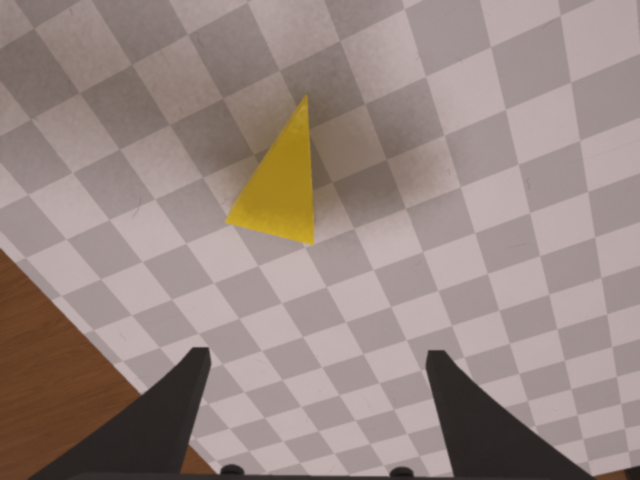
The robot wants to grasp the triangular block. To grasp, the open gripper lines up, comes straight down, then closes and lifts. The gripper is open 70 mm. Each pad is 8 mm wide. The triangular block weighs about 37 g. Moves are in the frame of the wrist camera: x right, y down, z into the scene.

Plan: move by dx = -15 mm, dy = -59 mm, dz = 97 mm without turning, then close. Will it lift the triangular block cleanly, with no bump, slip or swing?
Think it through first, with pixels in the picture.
Open fingertips: [228, 200] and [355, 201]
Their height above the table: 15 mm
Way in: clear.
The fingers overlap it by 6 mm from their tips.
Width at the pads: 40 mm
Once gripped, the pads press on it about 20° from head-on.
Weight: about 37 g
Center of mass: [282, 186], 8 mm horizontally from the middle of where it's gripped
The pads can hold that.
Answer: Yes.
